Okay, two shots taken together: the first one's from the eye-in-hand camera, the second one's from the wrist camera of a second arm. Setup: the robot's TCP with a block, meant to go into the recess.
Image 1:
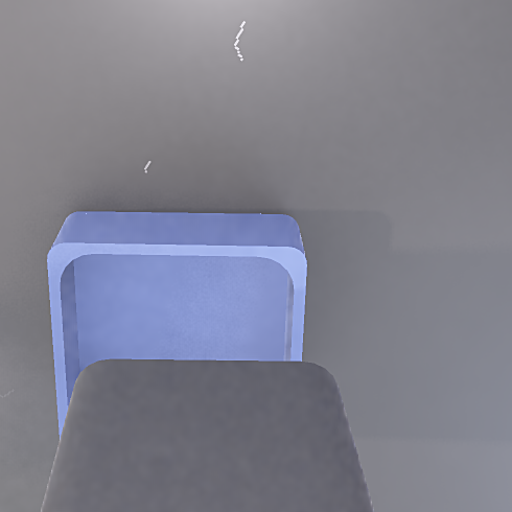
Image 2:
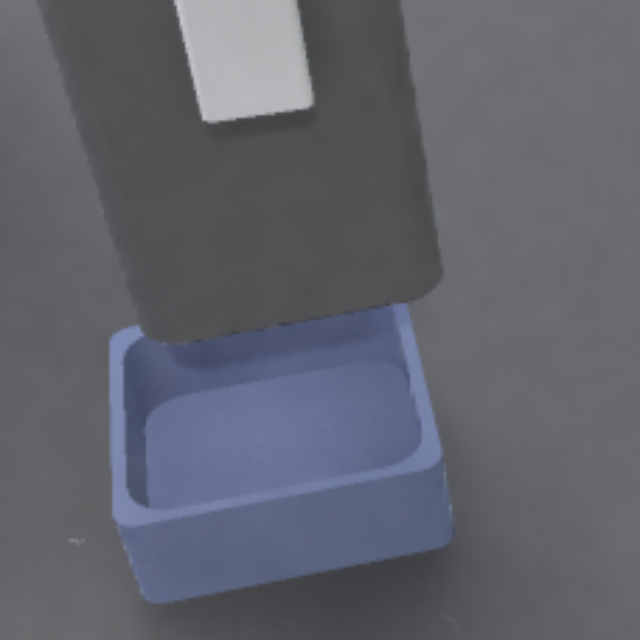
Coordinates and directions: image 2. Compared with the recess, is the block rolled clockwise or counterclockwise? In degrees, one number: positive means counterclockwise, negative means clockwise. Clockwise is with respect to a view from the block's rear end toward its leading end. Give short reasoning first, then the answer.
Across its leading end, its midline runs from (143, 269) to (422, 218)
Matched to the recess, that would run from (143, 269) to (422, 218)
So it's rolled about 0°
Answer: 0

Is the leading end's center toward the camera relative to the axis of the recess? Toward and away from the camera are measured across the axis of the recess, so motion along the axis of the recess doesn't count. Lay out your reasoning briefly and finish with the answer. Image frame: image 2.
Image 2: leading end at (284, 243), recess at (267, 394)
Image 1: leading end at (205, 467), recess at (176, 358)
Let g be the gap along the axis, d the offset away from image 2's camera, and s the offset to the right in image 2
s ≈ 9.7 mm
In image 2 it looks 26.0 mm out along the axis: 0.79 g + 0.62 d - 0.01 s = 26.0
In image 1 it looks 8.5 mm across the axis (right is positive): 0.99 d + 0.16 s = 8.5
Solving: g = 27.5 mm, d = 7.0 mm
Answer: no

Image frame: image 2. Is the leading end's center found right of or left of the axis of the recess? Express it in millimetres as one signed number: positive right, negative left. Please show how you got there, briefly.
Leading end at (284, 243), recess at (267, 394)
Gap along the axis ≈ 27.6 mm
Pushed straight in, it lands at (311, 361)
Its miss has a component of 50.7 px right
Scale that way ≈ 5.23 px/mm
Offset = 50.7 / 5.23 = 9.7 mm
Answer: 9.7

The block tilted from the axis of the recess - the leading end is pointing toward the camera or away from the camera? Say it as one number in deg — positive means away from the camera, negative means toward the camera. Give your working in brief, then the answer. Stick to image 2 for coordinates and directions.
Leading end at (284, 243)
20 mm back along its center line: (261, 146)
If it were straight, that would be at (262, 147)
The difference has a component of 1.6 px away from the camera
At about 2.97 px/mm, that's 1.6 / 2.97 = 0.5 mm
Its rear end leans asin(0.5 / 20) = 1° that way, so its leading end points toward the camera
Answer: -1
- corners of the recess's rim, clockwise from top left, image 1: (57, 253), (295, 257), (285, 456), (70, 448)
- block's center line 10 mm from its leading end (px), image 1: (205, 501)
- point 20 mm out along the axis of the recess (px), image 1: (171, 408)
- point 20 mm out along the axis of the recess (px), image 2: (245, 310)
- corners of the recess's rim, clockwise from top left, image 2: (121, 336), (389, 287), (429, 459), (127, 517)
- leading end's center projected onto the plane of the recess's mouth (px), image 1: (207, 392)
